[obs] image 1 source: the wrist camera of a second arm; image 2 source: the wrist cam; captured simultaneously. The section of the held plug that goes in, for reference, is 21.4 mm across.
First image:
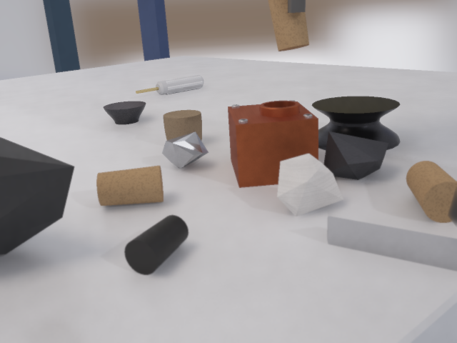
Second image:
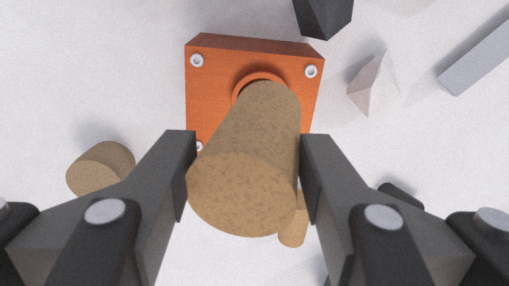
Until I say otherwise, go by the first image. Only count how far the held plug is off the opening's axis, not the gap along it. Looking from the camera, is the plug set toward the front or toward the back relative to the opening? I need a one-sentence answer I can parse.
It is set toward the back.
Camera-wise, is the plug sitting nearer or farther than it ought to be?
farther
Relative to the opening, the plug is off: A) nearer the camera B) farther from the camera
B
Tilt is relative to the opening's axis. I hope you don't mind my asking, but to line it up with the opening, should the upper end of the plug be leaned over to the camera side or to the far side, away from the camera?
Camera side
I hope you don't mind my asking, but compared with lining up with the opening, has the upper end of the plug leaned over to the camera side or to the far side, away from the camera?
Far side
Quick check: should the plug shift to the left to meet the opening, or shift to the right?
It should shift to the left.
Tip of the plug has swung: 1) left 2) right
2
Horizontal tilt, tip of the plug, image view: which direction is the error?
Right
